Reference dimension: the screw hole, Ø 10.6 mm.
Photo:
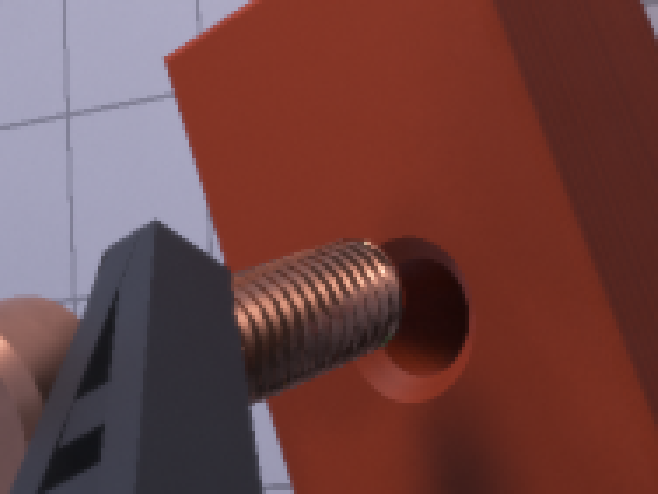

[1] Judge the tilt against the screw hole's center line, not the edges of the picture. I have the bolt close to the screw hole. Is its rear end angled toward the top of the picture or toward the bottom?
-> Bottom
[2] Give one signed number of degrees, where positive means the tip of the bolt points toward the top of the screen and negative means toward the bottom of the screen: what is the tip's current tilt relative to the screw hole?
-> 8
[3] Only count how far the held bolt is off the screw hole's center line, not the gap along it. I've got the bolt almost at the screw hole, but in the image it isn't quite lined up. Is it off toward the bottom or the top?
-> top
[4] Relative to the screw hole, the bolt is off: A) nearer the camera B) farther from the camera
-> A
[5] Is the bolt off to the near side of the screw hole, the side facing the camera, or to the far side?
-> near
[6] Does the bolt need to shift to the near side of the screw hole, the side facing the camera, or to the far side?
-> far
